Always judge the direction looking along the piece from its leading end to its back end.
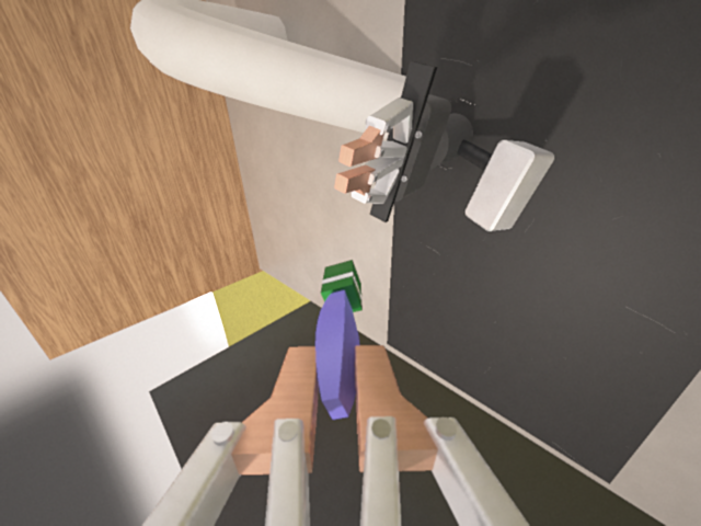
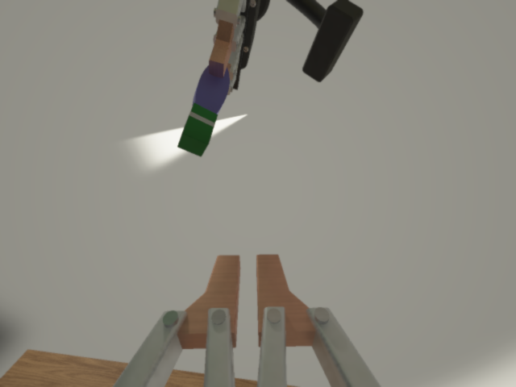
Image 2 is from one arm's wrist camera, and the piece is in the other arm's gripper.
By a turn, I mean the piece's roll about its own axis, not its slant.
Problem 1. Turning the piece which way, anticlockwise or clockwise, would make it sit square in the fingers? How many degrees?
18° anticlockwise
